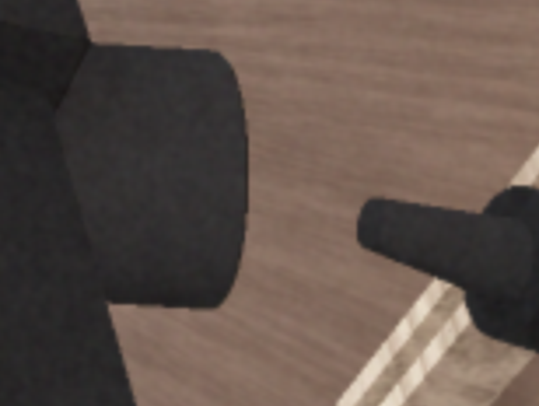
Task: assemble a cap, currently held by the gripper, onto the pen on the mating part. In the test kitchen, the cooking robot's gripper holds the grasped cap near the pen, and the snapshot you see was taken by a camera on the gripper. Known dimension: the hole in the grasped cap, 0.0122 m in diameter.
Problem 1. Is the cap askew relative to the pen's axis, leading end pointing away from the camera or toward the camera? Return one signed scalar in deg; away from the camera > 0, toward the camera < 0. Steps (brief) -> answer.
If it were straight, the cap would be seen about 67° from end-on
It's seen about 76° from end-on
Its back end leans 76 - 67 = 9° away from the camera, so its leading end points toward the camera
Answer: -9
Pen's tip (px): [369, 222]
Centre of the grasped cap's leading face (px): [215, 179]
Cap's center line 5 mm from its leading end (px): [131, 173]
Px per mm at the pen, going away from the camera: 8.1
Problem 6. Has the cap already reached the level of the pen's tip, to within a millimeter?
No
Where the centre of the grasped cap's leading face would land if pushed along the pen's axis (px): [370, 222]
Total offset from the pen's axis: 0.1 mm
